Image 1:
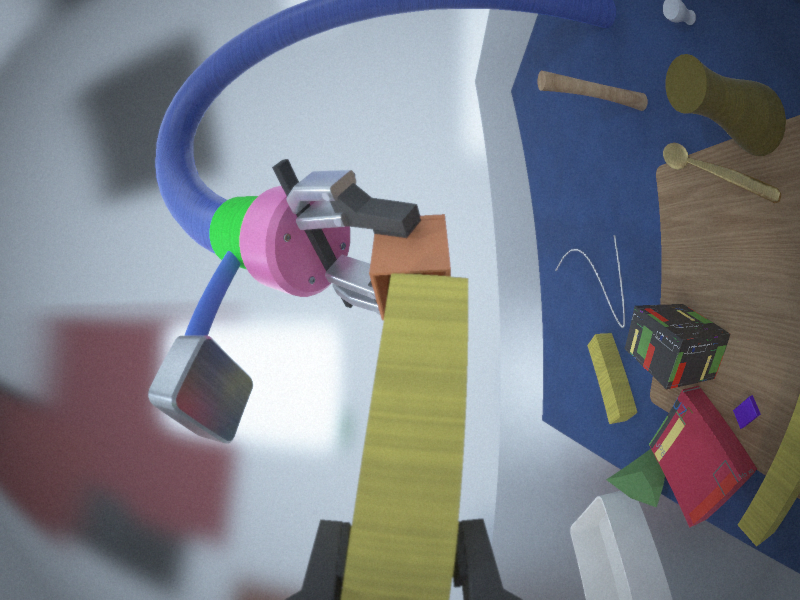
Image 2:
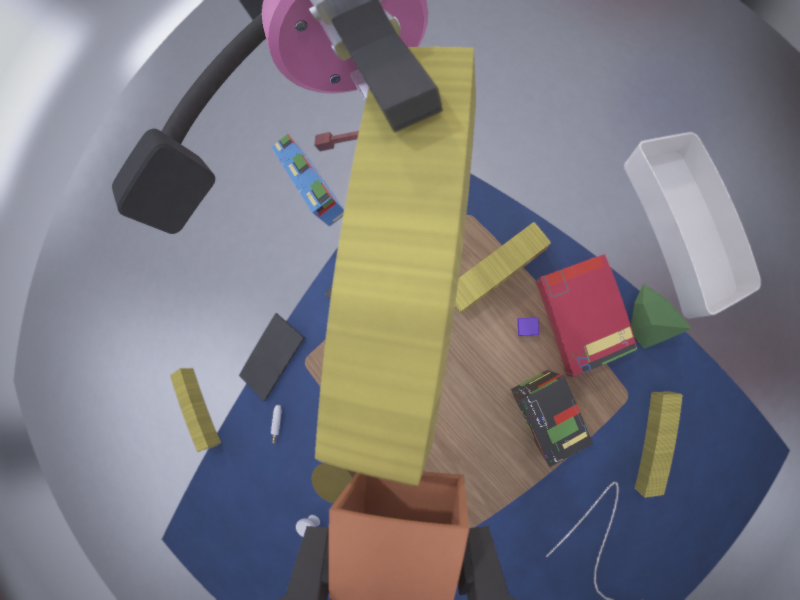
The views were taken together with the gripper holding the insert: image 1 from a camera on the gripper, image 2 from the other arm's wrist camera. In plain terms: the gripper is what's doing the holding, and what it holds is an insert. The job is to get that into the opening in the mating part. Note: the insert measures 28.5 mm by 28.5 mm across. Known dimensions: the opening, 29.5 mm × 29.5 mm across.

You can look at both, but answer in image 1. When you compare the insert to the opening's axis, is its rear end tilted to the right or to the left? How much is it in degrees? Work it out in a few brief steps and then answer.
Tip at [429, 295]
50 mm back along its center line: [418, 417]
If it were straight, that would be at [431, 414]
The difference has a component of 13.5 px to the left
At about 3.04 px/mm, that's 13.5 / 3.04 = 4.4 mm
Its rear end leans asin(4.4 / 50) = 5° that way, so its tip points to the right
Answer: 5° left

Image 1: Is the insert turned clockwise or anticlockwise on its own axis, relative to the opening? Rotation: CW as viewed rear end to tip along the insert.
clockwise

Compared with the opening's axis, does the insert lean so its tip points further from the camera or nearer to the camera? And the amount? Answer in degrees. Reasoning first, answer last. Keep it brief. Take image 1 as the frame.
Tip at [429, 295]
50 mm back along its center line: [418, 417]
If it were straight, that would be at [431, 414]
The difference has a component of 3.6 px further from the camera
At about 0.96 px/mm, that's 3.6 / 0.96 = 3.8 mm
Its rear end leans asin(3.8 / 50) = 4° that way, so its tip points nearer to the camera
Answer: 4° nearer

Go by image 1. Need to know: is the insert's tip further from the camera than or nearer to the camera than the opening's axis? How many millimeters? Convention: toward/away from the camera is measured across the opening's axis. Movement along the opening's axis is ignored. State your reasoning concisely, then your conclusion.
Image 1: tip at [429, 295], opening at [413, 297]
Image 2: tip at [379, 455], opening at [406, 492]
Let g be the gap along the axis, d the offset away from image 1's camera, and s the offset to the right in image 1
s ≈ 6.9 mm
In image 1 it looks -0.8 mm out along the axis: 0.78 g + 0.63 d - 0.02 s = -0.8
In image 2 it looks -9.3 mm across the axis (right is positive): 0.99 d + 0.14 s = -9.3
Solving: g = 7.5 mm, d = -10.4 mm
Answer: 10.4 mm nearer

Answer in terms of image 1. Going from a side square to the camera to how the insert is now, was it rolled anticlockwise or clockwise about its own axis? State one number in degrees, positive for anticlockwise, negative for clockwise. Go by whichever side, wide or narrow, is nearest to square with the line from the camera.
2

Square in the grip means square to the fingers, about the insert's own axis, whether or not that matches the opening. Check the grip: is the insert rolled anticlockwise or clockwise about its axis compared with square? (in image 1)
anticlockwise
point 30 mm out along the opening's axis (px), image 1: [412, 356]
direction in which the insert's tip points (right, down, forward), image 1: [0.12, -0.82, 0.56]
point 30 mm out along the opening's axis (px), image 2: [416, 390]
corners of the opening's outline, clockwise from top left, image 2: [367, 466], [458, 476], [460, 524], [339, 507]
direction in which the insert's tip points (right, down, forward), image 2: [-0.14, 0.99, 0.01]
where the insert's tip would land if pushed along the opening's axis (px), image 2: [377, 477]
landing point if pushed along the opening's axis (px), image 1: [428, 281]

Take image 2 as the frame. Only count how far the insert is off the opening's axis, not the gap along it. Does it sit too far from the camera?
Yes.

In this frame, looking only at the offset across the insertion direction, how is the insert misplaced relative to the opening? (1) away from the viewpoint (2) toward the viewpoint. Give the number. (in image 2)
1

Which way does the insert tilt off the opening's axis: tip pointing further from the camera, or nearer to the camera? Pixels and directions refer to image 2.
further

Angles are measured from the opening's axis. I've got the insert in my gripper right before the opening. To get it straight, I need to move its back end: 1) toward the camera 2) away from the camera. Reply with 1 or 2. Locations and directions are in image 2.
2
